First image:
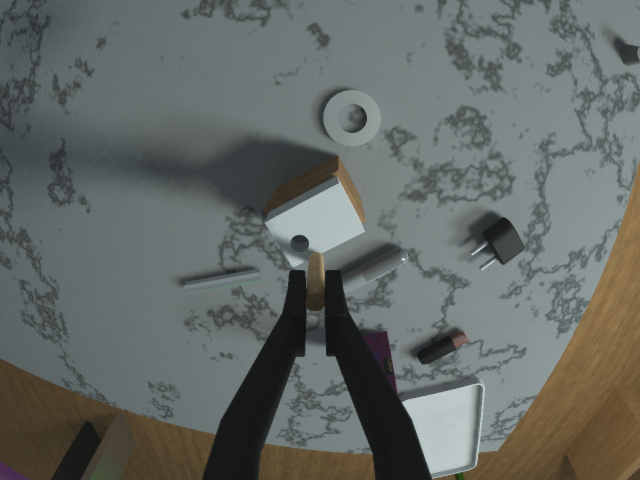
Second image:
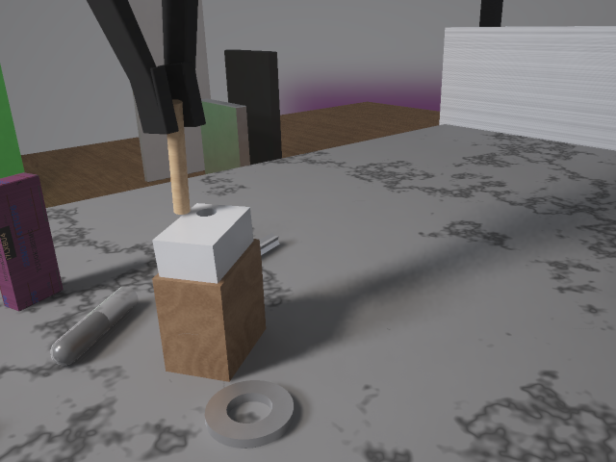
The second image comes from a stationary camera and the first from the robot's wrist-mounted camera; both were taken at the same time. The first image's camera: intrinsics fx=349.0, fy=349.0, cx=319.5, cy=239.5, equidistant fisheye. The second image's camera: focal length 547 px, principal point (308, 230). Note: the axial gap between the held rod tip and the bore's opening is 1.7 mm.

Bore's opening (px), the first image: (299, 243)
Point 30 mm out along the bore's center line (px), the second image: (199, 160)
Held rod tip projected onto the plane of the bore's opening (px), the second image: (182, 213)
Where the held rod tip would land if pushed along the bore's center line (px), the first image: (316, 257)
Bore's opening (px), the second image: (206, 212)
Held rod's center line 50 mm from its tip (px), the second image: (174, 123)
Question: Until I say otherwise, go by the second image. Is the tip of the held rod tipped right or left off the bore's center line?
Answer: Left
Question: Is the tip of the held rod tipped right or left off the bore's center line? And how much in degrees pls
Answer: Left, 4 degrees
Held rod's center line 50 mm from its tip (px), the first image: (315, 292)
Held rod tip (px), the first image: (316, 259)
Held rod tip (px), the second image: (182, 210)
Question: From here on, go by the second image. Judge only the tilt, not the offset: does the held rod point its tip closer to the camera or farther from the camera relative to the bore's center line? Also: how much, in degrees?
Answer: Farther, 5 degrees
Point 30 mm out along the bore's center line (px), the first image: (297, 265)
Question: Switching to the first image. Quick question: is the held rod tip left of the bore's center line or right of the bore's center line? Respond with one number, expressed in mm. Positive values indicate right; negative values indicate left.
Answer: 10.2
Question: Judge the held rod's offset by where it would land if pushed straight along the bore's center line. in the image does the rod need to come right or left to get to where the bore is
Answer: left
